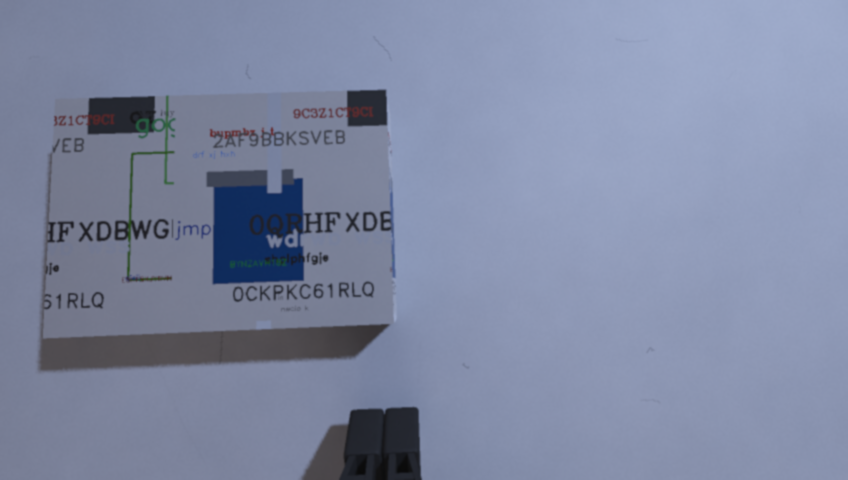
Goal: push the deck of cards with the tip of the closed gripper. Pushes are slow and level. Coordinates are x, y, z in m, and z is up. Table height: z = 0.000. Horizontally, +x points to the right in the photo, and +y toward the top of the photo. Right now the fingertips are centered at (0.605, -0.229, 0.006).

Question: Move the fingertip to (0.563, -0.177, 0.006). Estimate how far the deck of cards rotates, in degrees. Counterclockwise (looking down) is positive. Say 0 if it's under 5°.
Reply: 0
